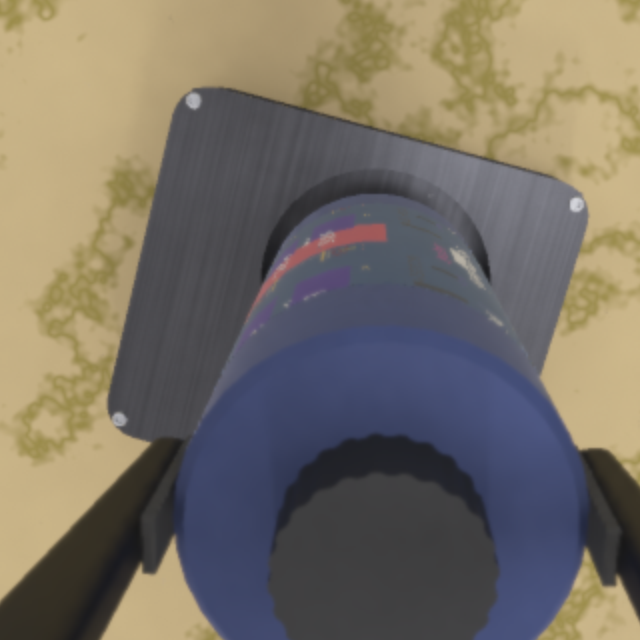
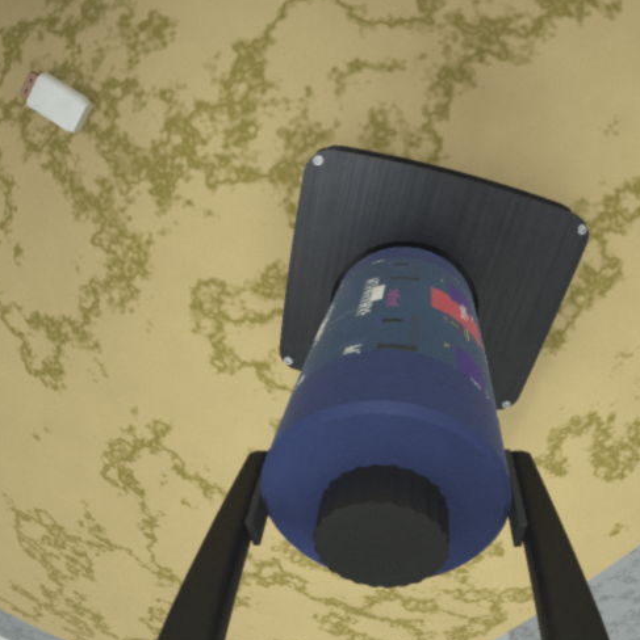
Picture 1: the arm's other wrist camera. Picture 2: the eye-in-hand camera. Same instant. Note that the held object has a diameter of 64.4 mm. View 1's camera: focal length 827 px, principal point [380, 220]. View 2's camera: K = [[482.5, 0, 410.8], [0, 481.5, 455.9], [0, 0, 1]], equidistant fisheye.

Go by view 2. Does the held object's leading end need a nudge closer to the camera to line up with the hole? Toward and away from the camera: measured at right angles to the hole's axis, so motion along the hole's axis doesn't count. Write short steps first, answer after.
View 2: leading end at [404, 312], hole at [404, 311]
View 1: leading end at [375, 297], hole at [375, 283]
Let g be the gap along the axis, d the offset away from view 2's camera, and s the offset to the right in view 2
s ≈ -0.1 mm
In view 2 it looks 0.3 mm out along the axis: 0.43 g + 0.9 d = 0.3
In view 1 it looks 4.2 mm out along the axis: 0.23 g - 0.97 d + 0.02 s = 4.2
Solving: g = 6.5 mm, d = -2.8 mm
Answer: no

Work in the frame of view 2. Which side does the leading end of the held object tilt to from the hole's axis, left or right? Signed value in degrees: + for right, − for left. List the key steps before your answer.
Leading end at [404, 312]
50 mm back along its center line: [398, 363]
If it were straight, that would be at [402, 368]
The difference has a component of 3.8 px left
At about 2.67 px/mm, that's 3.8 / 2.67 = 1.4 mm
Its back end leans asin(1.4 / 50) = 2° that way, so its leading end points right
Answer: 2

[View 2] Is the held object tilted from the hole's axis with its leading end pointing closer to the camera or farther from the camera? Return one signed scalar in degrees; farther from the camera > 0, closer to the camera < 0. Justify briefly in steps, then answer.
Leading end at [404, 312]
50 mm back along its center line: [398, 363]
If it were straight, that would be at [402, 368]
The difference has a component of 4.5 px closer to the camera
At about 2.25 px/mm, that's 4.5 / 2.25 = 2.0 mm
Its back end leans asin(2.0 / 50) = 2° that way, so its leading end points farther from the camera
Answer: 2
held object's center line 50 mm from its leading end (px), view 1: [376, 356]
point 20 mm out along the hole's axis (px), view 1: [374, 299]
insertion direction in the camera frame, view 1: [0.01, -0.15, 0.99]
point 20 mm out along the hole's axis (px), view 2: [403, 330]
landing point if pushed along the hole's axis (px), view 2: [404, 306]
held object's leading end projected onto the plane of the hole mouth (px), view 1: [375, 292]
